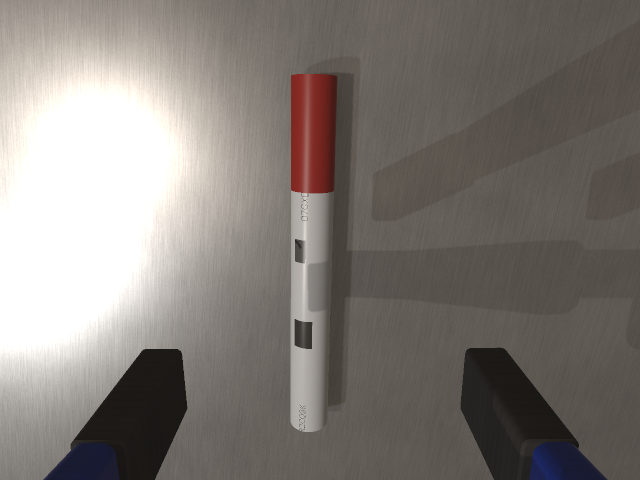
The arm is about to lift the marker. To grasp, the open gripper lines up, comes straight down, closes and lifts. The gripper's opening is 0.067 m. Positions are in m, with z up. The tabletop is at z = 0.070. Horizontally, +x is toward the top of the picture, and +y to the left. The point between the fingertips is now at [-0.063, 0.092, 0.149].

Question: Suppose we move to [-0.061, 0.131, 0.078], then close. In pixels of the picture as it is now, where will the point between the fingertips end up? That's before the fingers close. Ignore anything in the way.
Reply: [221, 272]

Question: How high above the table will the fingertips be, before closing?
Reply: 0.008 m

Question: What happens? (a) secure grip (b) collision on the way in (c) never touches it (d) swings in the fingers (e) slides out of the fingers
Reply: b

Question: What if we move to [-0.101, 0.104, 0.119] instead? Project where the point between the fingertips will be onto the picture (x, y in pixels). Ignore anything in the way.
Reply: [286, 430]

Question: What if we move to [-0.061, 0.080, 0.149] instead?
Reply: [370, 374]

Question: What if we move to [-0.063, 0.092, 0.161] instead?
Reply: [323, 413]

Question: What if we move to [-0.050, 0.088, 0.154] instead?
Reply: [341, 341]

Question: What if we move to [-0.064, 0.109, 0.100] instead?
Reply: [274, 303]

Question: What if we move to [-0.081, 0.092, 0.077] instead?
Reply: [322, 317]

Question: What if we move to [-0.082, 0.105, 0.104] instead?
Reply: [285, 355]

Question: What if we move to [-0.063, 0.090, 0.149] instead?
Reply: [330, 380]
